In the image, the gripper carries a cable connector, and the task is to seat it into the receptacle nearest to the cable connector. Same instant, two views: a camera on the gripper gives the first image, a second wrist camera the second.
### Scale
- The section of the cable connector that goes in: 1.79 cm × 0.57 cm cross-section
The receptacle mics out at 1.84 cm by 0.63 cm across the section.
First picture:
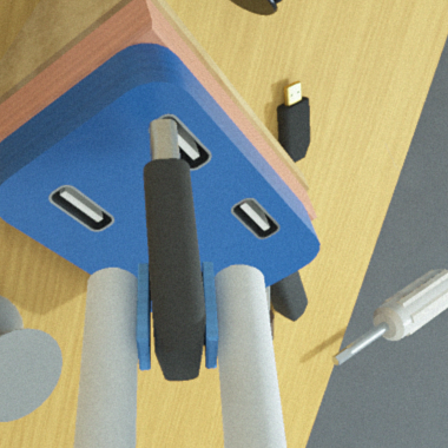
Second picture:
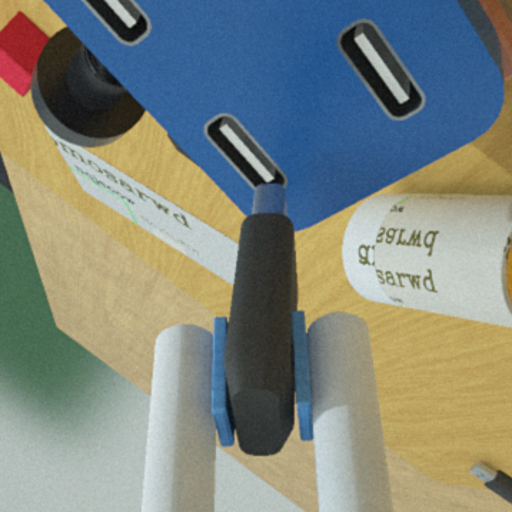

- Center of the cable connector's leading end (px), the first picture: [163, 148]
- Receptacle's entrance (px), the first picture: [181, 143]
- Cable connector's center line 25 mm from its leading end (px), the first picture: [171, 244]
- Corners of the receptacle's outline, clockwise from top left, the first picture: [147, 128], [169, 112], [212, 157], [191, 171]
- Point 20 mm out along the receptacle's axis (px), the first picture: [199, 205]
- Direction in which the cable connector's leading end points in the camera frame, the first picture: [-0.08, -0.87, 0.49]
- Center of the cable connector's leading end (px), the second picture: [272, 224]
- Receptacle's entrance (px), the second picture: [246, 156]
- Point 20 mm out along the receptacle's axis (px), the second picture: [226, 222]
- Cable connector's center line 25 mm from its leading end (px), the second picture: [266, 308]
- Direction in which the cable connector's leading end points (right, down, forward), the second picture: [0.04, -0.67, 0.74]
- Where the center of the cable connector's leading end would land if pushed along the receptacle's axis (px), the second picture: [280, 193]
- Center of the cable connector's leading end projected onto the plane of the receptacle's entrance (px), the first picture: [155, 118]
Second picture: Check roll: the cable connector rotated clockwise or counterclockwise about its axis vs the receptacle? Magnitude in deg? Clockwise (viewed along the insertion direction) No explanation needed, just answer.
34 deg clockwise
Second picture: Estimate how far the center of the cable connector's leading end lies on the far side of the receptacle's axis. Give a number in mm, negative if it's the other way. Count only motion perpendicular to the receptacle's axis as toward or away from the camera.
+6
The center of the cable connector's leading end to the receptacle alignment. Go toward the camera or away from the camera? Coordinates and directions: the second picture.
Toward
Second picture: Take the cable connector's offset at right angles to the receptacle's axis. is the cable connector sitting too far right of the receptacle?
yes
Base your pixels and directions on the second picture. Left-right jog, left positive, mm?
8 mm
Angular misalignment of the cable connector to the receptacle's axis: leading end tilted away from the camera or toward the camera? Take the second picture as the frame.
Away
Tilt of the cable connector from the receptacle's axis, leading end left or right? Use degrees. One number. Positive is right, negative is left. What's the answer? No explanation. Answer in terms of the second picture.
-5
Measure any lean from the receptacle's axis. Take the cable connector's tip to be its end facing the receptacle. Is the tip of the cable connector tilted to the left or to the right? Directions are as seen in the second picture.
The tip is tilted to the left.
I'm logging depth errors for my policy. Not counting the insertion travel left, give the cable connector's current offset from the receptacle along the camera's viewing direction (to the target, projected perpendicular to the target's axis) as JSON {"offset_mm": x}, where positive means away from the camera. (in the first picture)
{"offset_mm": -9}
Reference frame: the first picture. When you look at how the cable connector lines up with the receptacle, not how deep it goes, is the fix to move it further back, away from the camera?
Yes
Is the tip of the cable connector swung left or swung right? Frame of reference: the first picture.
It's swung right.
